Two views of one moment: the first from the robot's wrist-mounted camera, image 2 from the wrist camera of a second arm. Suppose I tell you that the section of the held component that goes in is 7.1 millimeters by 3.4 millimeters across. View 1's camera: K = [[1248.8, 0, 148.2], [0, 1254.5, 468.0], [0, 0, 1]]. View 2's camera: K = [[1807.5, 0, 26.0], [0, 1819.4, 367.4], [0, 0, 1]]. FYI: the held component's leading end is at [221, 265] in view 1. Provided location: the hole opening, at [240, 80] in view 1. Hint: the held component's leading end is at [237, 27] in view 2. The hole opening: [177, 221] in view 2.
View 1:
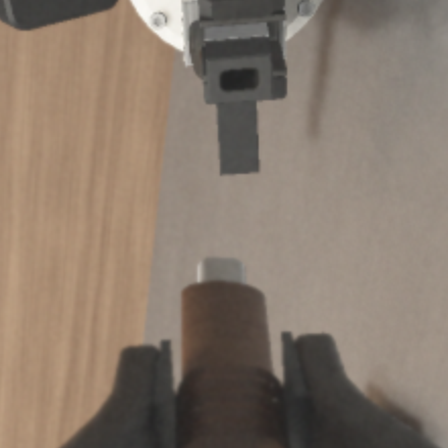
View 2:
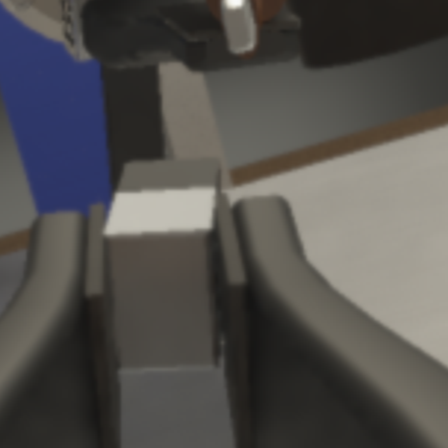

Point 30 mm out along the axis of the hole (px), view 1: [247, 141]
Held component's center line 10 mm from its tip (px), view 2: [238, 13]
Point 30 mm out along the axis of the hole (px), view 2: [192, 143]
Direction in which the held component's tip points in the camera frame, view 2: [-0.13, 0.37, -0.92]
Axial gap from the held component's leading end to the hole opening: 66 mm
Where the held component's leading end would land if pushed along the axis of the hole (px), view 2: [219, 161]
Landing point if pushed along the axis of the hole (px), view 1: [211, 105]

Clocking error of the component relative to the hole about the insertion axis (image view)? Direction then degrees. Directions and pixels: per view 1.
CW 9 deg

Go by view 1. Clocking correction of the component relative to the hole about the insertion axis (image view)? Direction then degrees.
CCW 9 deg

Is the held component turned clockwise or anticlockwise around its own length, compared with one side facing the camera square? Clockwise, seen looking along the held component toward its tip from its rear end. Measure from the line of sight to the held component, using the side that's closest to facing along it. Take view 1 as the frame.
Clockwise

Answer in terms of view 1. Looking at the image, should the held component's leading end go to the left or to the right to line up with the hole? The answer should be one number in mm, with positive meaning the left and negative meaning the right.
-6

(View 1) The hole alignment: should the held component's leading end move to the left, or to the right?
Right

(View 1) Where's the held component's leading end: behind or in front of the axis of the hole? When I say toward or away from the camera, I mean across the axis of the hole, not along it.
Behind

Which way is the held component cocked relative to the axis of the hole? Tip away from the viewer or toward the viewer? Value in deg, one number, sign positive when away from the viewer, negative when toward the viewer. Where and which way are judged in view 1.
0

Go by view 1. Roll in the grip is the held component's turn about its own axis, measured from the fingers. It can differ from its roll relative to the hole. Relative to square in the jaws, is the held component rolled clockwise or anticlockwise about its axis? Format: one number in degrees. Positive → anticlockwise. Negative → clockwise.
-9
